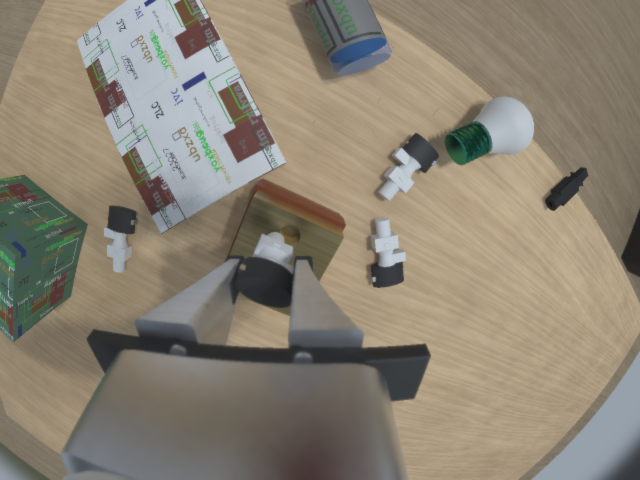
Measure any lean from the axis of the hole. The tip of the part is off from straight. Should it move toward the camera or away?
away
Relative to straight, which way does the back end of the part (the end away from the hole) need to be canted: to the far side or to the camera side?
Camera side
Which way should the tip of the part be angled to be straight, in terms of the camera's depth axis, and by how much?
Away from the camera, 2°
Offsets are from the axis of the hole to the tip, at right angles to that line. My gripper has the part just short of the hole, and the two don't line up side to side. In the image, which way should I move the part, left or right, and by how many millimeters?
Right, 7.4 mm
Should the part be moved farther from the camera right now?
No
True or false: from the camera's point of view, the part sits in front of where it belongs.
False
